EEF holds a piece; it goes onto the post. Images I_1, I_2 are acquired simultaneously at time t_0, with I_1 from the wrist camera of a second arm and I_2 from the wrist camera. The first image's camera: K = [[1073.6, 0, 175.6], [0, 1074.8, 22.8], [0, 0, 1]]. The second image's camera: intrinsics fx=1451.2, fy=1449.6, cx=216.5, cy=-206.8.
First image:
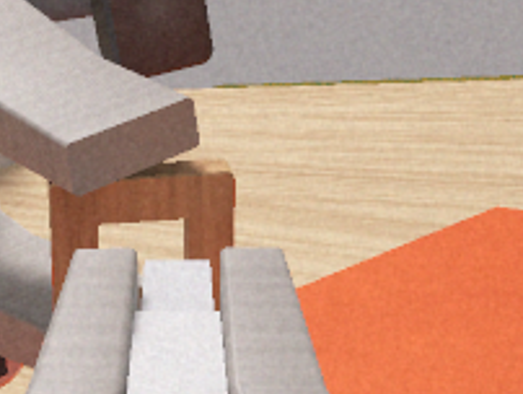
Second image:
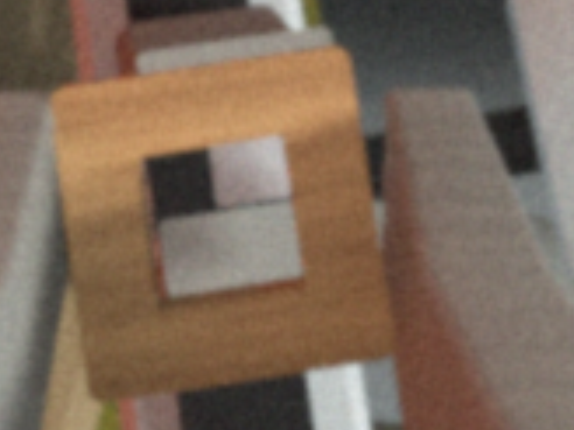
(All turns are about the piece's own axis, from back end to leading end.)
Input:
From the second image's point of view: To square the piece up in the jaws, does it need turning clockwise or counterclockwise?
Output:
Clockwise
